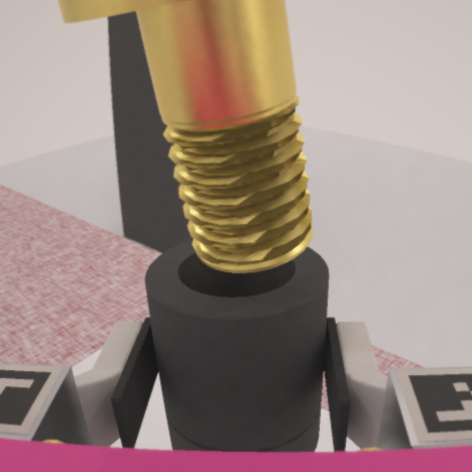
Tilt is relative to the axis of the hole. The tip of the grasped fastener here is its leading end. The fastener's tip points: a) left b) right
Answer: b
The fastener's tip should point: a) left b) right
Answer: a
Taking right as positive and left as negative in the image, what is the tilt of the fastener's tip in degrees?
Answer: 8°
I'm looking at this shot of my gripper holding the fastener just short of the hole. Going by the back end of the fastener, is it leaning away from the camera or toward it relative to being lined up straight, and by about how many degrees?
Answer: Toward the camera, 8°
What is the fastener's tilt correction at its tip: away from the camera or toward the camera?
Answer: The tip needs 8° toward the camera.
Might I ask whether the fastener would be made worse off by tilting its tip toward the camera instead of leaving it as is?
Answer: No
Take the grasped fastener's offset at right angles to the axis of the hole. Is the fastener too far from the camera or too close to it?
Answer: Too close to the camera, by 5.9 mm.
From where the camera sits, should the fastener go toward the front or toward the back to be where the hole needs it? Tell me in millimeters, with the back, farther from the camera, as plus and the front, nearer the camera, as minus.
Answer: +5.9 mm
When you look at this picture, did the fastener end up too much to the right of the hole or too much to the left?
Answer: right
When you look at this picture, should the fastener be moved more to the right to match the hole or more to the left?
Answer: left
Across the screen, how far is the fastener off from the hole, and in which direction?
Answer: 3.2 mm to the right
